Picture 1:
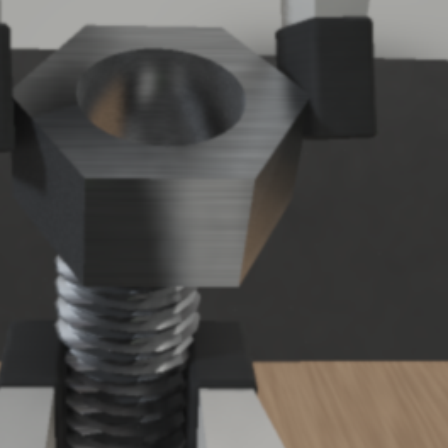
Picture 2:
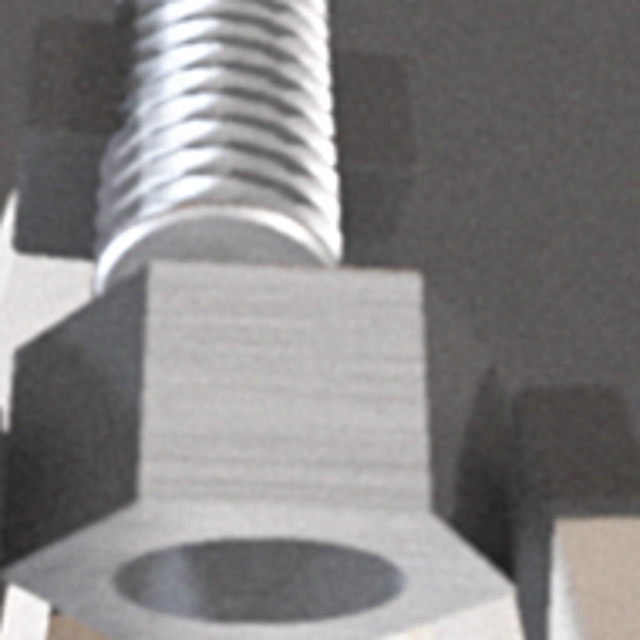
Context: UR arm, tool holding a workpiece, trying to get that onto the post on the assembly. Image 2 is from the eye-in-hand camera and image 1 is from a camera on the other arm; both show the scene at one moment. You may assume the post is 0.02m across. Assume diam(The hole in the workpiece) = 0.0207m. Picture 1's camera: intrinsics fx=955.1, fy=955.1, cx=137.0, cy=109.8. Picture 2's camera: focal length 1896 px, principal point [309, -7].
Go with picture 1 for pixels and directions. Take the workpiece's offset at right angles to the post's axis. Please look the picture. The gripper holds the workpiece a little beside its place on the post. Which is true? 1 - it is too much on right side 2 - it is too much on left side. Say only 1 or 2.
1
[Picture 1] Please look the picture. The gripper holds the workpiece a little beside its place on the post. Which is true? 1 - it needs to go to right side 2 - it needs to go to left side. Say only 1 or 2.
2
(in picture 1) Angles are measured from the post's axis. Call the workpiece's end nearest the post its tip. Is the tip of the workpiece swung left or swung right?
It's swung left.
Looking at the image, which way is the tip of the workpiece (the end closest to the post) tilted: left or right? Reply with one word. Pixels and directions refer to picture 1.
left
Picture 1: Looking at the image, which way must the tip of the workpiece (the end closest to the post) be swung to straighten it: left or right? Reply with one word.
right
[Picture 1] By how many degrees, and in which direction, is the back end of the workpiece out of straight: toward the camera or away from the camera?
18°, toward the camera
